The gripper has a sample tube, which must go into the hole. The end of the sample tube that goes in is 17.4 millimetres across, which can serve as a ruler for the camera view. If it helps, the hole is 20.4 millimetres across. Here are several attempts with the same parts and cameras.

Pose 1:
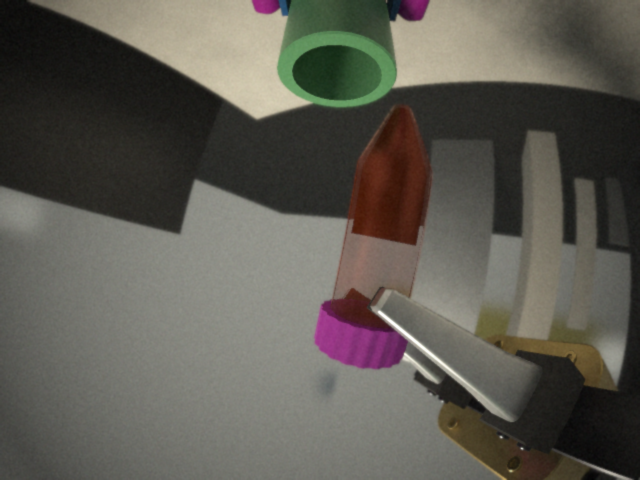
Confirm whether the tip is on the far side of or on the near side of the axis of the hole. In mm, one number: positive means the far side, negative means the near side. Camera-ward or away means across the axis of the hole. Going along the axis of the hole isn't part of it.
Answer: 7

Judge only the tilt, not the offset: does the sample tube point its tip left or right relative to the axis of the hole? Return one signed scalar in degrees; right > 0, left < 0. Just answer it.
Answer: 7.7

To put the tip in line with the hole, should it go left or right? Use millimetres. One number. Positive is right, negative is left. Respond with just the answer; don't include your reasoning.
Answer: -15

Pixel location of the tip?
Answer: [402, 108]

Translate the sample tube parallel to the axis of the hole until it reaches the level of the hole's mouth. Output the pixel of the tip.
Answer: [400, 94]

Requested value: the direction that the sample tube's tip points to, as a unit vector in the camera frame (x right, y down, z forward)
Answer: [0.18, -0.98, -0.05]

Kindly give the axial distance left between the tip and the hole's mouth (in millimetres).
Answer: 4 mm

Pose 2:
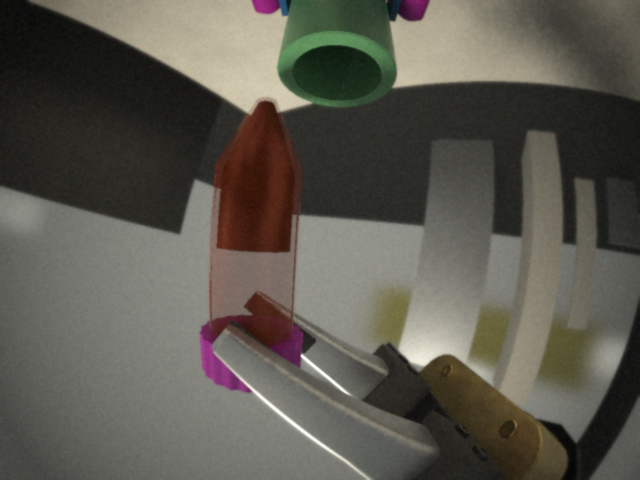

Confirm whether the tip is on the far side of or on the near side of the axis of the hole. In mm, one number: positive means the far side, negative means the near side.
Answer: 2

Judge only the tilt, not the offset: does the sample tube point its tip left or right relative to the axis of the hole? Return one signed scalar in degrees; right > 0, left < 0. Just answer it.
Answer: -1.4

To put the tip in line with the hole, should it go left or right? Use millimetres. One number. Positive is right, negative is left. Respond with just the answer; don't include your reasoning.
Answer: 15

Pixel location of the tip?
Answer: [266, 101]

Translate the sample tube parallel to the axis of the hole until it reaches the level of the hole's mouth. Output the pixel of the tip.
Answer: [272, 73]

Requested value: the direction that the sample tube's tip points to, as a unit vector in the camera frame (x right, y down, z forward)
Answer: [0.06, -1.00, -0.02]

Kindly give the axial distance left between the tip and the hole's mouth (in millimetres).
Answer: 8 mm

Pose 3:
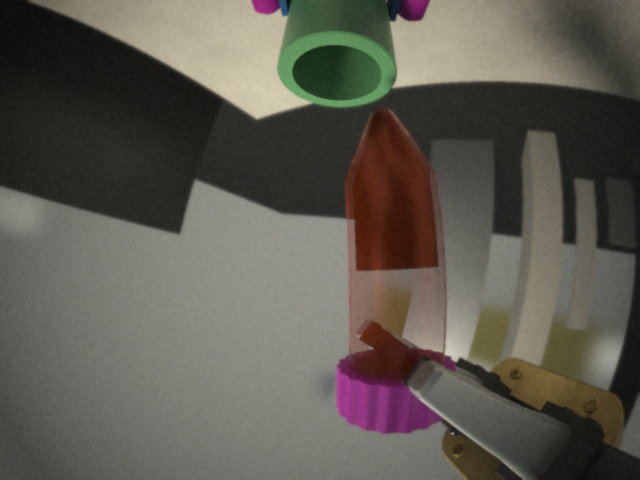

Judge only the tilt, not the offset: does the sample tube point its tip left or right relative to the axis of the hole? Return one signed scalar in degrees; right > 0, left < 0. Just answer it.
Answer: -5.6

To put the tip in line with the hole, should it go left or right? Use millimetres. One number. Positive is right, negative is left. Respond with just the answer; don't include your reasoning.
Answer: -10

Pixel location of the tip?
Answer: [381, 113]

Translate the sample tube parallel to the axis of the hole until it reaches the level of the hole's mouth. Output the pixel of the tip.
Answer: [379, 78]

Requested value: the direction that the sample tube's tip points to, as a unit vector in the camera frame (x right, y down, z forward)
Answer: [-0.01, -0.99, 0.15]

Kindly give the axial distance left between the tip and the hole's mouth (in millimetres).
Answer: 10 mm

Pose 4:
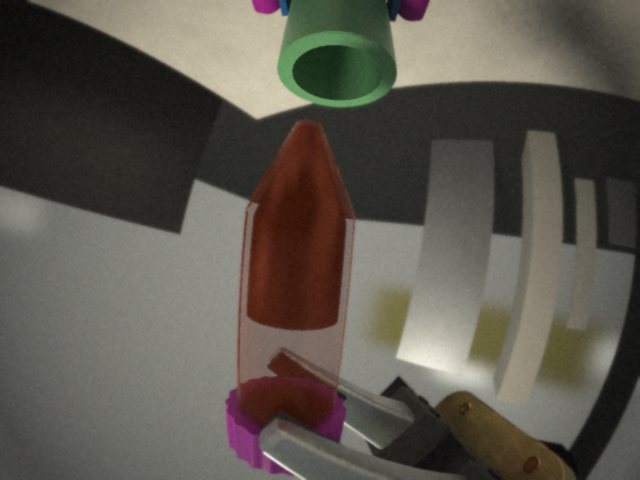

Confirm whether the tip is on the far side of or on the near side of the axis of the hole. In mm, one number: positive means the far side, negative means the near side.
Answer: -8

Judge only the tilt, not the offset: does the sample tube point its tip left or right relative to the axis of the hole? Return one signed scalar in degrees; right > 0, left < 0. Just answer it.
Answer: 0.5

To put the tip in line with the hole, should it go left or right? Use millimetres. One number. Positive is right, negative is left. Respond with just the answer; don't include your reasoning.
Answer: 5

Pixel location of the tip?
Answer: [308, 125]

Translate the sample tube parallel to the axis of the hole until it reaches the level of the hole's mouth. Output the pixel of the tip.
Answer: [315, 51]

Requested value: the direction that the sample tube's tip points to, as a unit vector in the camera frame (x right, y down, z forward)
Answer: [0.08, -1.00, 0.03]

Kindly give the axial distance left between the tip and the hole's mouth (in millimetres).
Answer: 19 mm

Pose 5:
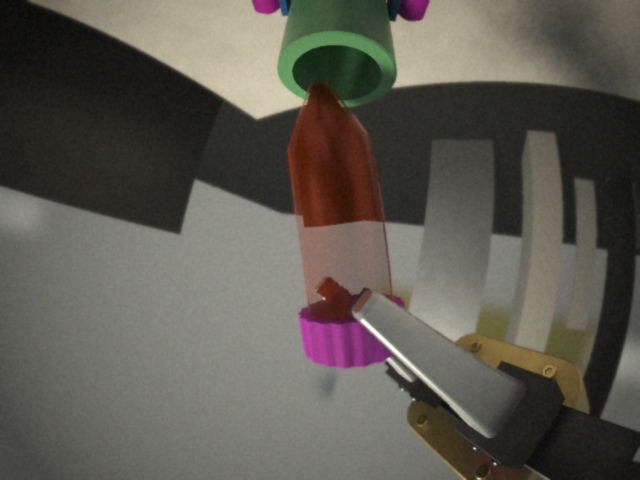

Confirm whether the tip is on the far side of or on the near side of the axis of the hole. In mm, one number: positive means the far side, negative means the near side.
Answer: 1

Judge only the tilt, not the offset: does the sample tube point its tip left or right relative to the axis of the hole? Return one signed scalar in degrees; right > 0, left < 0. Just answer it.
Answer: -11.8

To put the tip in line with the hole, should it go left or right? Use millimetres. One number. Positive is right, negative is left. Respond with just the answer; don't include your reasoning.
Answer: 4

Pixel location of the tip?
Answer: [318, 85]

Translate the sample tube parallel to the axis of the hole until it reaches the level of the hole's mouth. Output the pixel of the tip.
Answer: [319, 78]

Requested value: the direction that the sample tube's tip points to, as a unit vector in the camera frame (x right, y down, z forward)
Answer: [-0.13, -0.99, 0.01]

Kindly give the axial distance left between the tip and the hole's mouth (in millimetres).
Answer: 2 mm

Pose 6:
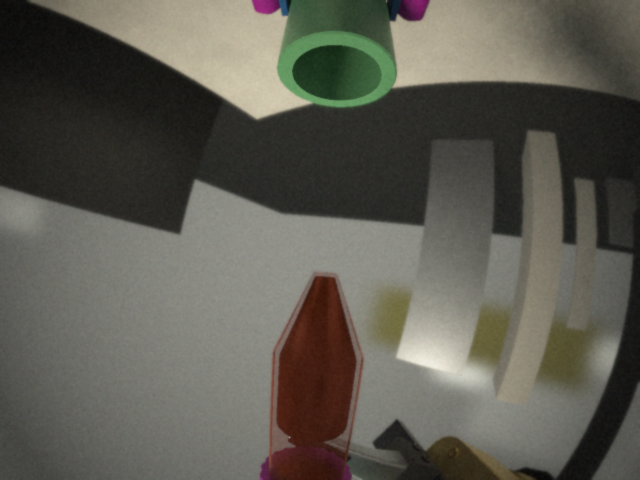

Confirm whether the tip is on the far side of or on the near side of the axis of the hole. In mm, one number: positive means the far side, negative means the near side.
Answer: 0

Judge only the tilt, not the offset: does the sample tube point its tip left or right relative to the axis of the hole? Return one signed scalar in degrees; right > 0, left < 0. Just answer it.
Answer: 0.0

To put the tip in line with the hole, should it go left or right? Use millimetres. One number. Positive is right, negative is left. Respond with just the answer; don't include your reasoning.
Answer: 0

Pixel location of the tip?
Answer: [325, 272]

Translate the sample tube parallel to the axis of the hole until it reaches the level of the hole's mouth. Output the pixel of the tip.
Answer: [336, 76]

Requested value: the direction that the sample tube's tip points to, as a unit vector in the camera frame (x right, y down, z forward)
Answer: [0.08, -0.99, 0.08]

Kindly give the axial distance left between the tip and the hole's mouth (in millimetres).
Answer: 43 mm

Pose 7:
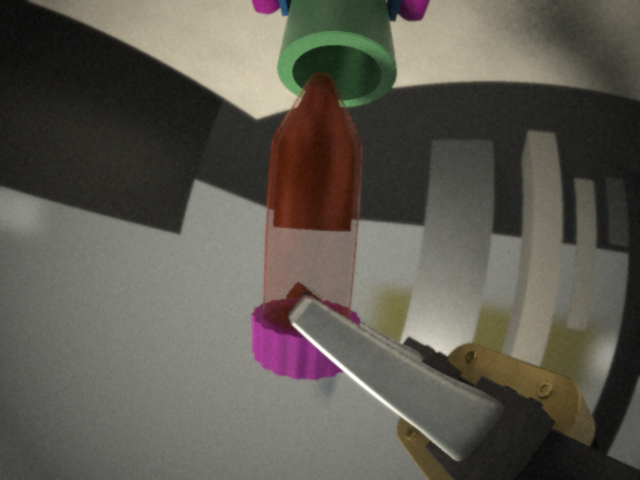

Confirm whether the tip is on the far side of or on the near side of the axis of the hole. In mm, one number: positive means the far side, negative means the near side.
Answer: -4

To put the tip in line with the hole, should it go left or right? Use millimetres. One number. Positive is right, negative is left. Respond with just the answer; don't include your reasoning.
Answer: 3

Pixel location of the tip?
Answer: [321, 77]

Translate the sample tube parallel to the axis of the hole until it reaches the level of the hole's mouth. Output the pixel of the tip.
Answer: [322, 64]

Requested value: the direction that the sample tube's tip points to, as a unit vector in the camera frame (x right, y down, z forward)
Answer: [0.06, -0.99, -0.08]

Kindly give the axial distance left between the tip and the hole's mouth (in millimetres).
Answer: 4 mm

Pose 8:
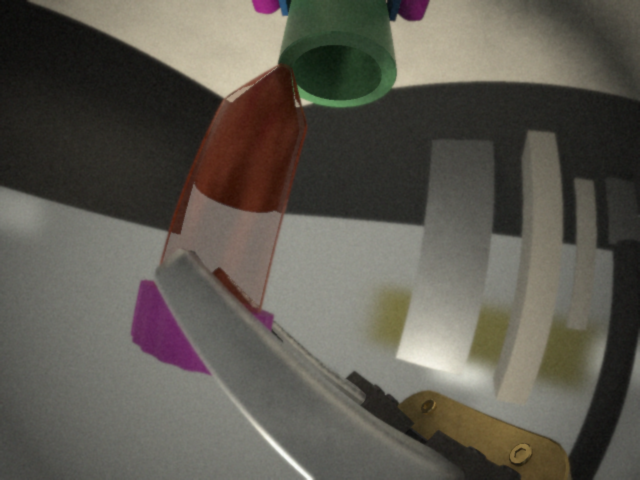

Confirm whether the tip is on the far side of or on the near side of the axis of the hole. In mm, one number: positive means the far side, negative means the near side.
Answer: -1

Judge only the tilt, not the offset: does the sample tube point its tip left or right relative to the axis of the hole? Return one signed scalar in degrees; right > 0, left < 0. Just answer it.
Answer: 8.2

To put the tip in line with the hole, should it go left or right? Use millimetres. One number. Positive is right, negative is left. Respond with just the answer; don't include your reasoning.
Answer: 12

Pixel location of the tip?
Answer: [283, 70]

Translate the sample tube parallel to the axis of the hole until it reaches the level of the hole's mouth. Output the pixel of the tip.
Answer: [284, 68]

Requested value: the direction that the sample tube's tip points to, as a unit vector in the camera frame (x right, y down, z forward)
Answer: [0.21, -0.95, 0.23]

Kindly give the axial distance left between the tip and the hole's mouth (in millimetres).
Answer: 1 mm
